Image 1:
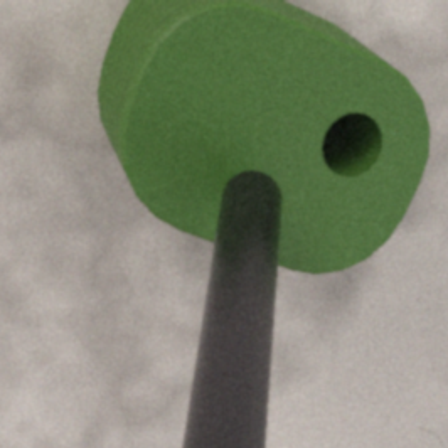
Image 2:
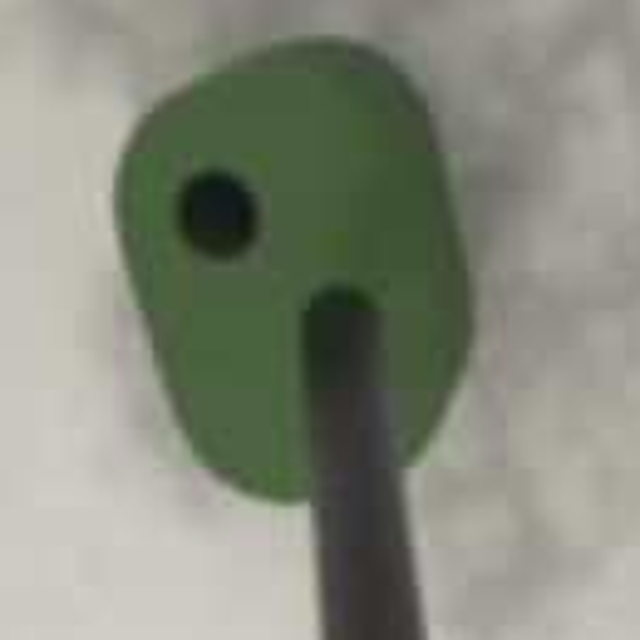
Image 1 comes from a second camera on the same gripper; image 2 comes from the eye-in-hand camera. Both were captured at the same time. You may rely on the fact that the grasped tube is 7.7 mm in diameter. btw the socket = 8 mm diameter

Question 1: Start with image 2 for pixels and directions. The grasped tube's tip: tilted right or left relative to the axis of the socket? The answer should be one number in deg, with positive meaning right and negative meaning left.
-14

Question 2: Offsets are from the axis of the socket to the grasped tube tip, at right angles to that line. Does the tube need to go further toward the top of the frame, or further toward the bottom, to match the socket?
Further toward the top

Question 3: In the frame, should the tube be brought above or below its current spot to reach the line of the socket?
Above

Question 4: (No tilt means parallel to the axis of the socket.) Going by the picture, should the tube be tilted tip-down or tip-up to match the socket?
tip-down
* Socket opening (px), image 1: (352, 145)
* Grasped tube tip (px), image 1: (251, 200)
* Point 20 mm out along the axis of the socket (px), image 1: (403, 195)
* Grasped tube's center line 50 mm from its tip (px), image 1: (227, 419)
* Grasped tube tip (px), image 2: (340, 326)
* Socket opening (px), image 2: (217, 216)
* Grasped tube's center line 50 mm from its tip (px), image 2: (372, 632)
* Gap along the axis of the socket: 4.3 mm
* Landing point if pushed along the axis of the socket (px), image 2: (349, 314)
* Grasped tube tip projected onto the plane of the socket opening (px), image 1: (244, 189)
